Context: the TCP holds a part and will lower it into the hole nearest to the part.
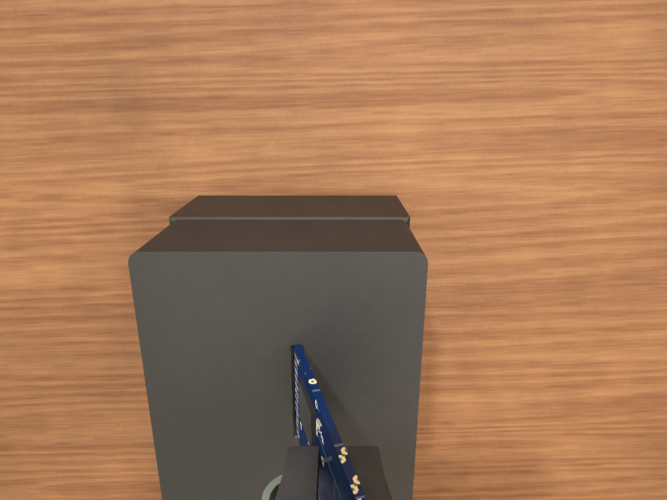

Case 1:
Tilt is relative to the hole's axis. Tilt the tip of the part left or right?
Right
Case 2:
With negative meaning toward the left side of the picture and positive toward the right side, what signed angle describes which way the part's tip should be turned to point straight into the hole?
+16°
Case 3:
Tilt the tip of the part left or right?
Right
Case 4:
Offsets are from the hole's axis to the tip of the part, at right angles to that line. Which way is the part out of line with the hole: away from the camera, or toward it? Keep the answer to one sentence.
It is out of line toward the camera.
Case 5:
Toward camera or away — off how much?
1.4 mm toward the camera.
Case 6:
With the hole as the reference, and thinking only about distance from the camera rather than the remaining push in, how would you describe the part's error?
Closer to the camera than the target
